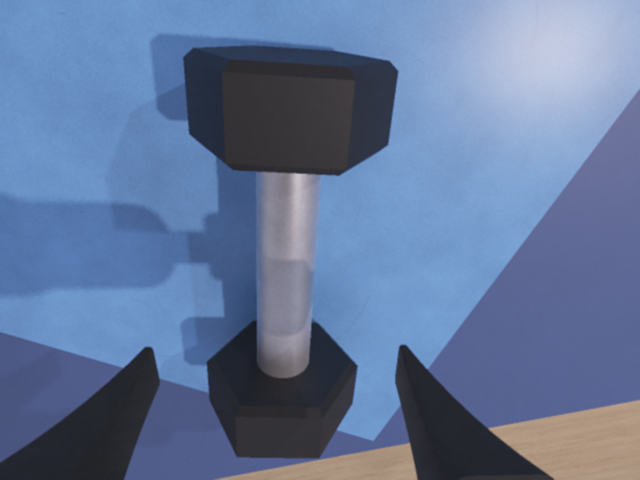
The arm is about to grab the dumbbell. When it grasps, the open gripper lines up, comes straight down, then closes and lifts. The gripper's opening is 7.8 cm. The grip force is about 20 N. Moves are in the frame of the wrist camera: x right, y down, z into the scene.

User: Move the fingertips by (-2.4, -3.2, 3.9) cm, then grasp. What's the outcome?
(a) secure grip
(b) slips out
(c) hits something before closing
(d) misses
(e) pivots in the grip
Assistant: a
